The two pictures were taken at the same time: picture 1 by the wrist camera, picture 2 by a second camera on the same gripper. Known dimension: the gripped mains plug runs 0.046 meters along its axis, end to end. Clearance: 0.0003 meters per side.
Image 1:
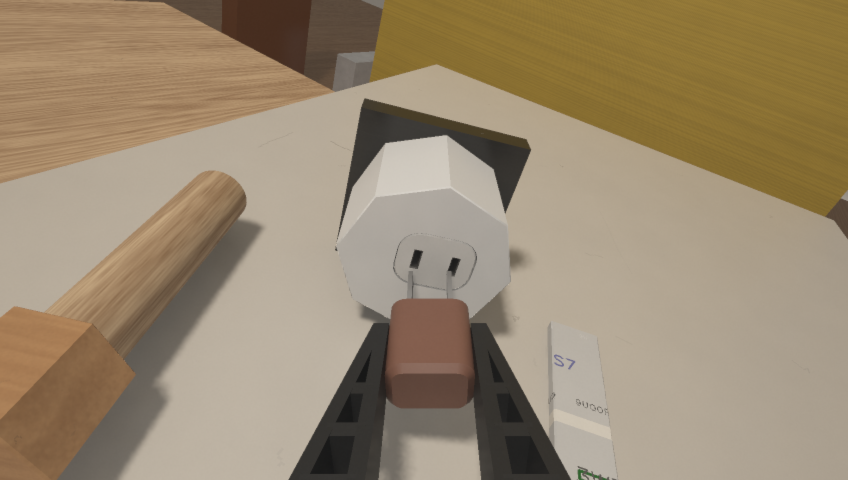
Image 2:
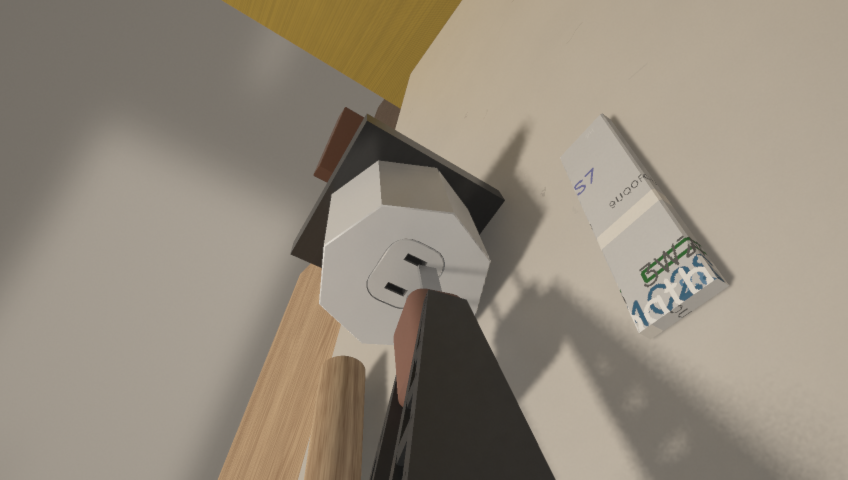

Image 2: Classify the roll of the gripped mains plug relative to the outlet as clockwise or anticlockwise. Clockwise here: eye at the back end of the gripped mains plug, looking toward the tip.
anticlockwise

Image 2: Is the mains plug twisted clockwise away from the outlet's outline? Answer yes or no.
No

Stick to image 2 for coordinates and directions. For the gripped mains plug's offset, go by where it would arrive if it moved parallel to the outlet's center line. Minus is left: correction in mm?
-4.6 mm

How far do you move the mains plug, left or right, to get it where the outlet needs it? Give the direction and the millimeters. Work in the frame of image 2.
4.6 mm left

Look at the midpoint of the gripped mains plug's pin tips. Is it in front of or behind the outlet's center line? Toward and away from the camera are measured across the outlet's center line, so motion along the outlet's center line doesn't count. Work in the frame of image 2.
behind

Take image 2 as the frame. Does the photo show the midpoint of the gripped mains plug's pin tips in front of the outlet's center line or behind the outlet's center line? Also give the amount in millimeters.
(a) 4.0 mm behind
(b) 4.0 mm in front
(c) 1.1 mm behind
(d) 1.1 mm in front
a

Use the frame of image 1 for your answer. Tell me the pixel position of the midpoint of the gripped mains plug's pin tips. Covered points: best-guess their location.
x=429, y=277

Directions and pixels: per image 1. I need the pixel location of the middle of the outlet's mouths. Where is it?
x=434, y=263

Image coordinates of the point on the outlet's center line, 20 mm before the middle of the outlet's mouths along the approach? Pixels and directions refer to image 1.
x=435, y=304

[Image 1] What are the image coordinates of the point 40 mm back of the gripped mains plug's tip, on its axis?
x=429, y=372

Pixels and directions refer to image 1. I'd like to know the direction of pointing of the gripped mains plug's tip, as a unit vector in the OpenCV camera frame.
[0.00, -0.55, 0.83]

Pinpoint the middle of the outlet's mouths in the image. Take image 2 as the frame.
x=405, y=275

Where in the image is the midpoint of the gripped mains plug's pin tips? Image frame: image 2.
x=420, y=283

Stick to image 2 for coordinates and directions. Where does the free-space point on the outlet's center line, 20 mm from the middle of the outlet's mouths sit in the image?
x=410, y=312

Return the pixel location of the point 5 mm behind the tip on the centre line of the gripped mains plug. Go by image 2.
x=422, y=291

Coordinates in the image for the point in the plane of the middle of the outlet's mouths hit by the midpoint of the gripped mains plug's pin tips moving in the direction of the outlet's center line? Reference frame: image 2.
x=420, y=282

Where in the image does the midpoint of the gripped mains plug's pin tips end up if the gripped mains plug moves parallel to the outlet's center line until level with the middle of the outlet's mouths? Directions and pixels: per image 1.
x=429, y=277

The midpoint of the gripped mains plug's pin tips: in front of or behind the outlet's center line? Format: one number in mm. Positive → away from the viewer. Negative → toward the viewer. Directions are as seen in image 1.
5.8

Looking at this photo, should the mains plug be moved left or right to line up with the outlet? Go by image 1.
It should be moved right.
